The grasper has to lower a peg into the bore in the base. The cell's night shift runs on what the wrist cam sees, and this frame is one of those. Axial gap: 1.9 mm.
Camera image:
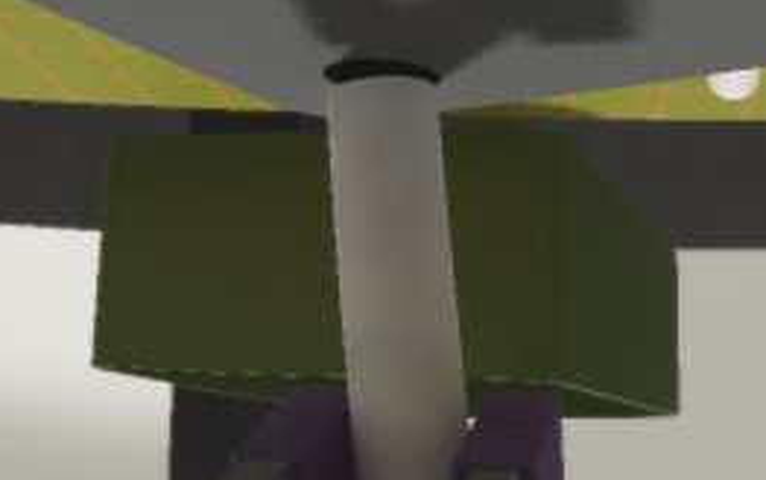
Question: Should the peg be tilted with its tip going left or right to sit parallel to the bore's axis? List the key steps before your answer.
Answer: Tip at x=381, y=93
30 mm back along its center line: x=403, y=362
If it were straight, that would be at x=370, y=363
The difference has a component of 32.9 px right
At about 9.41 px/mm, that's 32.9 / 9.41 = 3.5 mm
Its tail end leans asin(3.5 / 30) = 7° that way, so its tip points left
Final answer: Right
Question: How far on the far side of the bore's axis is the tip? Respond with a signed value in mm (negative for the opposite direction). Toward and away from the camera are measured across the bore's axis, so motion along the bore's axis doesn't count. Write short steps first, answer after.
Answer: Tip at x=381, y=93, bore at x=381, y=76
Gap along the axis ≈ 1.9 mm
Pushed straight in, it lands at x=382, y=77
Its miss has a component of 0.5 px to the far side
Scale that way ≈ 2.52 px/mm
Offset = 0.5 / 2.52 = 0.2 mm
Final answer: +0.2
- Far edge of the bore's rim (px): x=380, y=92
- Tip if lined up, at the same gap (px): x=380, y=92
